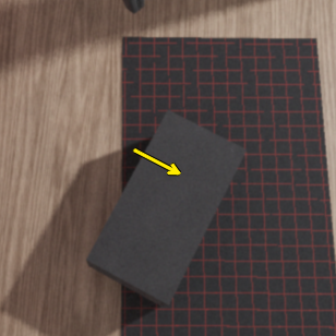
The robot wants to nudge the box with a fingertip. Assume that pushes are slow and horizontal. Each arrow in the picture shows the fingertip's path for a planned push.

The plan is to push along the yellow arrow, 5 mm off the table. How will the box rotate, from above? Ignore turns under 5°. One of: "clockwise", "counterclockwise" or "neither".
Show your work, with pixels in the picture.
The push goes from [135, 150] to [178, 172].
In the picture, it goes mostly right.
The center of mass is at [164, 210]. Projected to the push's height, it's at [161, 216].
The push's line passes above the center of mass.
Pushing right, above the center of mass, turns it clockwise.
Answer: clockwise
